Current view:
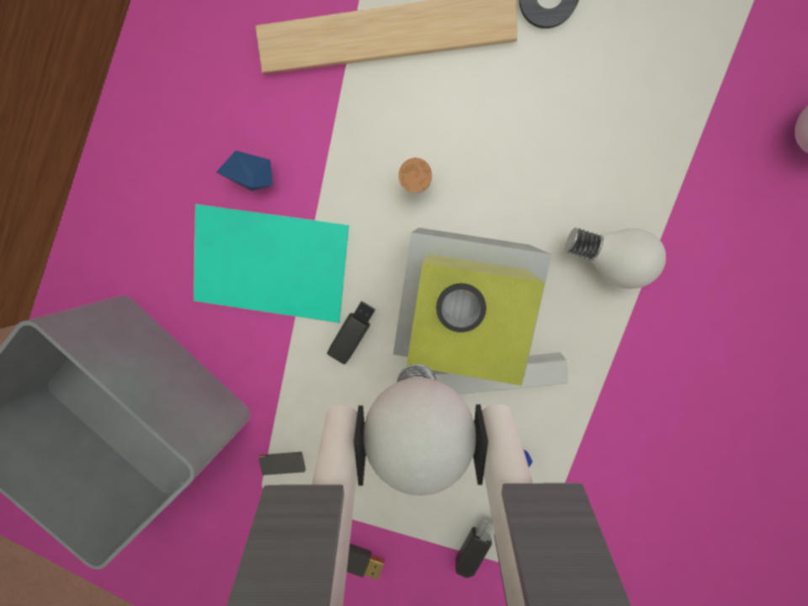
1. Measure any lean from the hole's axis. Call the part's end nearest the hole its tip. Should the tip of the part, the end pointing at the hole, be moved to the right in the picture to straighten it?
Yes
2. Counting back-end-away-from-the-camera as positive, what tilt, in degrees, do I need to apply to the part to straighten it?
-4.1 degrees
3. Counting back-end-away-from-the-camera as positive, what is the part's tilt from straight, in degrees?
4.1 degrees
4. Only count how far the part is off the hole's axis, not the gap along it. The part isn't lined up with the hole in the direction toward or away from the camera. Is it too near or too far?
Too far
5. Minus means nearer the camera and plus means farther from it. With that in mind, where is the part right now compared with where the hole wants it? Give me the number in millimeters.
+27.0 mm
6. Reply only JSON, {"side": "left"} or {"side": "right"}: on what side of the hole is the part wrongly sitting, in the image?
{"side": "left"}
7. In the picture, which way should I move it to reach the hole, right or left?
right
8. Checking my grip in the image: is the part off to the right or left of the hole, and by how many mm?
Left, 17.7 mm
